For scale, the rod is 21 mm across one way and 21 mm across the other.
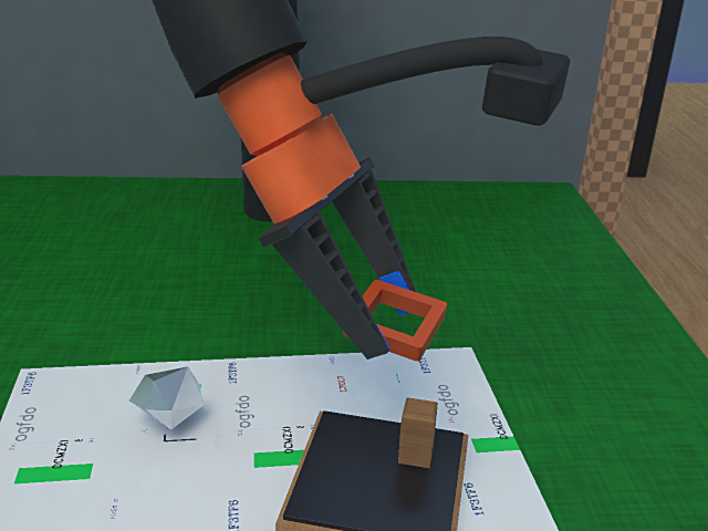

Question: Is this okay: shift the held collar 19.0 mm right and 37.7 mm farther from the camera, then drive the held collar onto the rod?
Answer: Not yet. Swing the held collar's top 3.8° left and 6.9° farther from the camera, pivoting on its leading end. Turn it 11.7° counterclockwise, as seen from its top. Then make that move, and push it straight on.
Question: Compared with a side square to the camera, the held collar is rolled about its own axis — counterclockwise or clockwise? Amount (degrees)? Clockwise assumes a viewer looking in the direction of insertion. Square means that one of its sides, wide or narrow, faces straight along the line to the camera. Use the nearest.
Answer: 16.0° clockwise
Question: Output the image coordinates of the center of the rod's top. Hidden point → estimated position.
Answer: (420, 407)
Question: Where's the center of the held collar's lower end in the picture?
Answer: (394, 325)
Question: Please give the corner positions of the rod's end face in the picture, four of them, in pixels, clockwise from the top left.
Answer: (409, 397), (434, 401), (431, 417), (405, 413)
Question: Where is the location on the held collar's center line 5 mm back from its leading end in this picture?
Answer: (396, 318)
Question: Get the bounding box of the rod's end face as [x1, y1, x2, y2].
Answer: [405, 397, 434, 417]
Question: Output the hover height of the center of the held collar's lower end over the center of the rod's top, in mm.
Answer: 83.5
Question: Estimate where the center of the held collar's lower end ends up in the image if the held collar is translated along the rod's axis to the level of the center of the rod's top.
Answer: (386, 442)
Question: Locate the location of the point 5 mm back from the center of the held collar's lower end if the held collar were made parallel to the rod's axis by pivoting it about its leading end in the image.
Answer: (395, 318)
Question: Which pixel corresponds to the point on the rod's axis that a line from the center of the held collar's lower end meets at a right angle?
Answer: (430, 295)
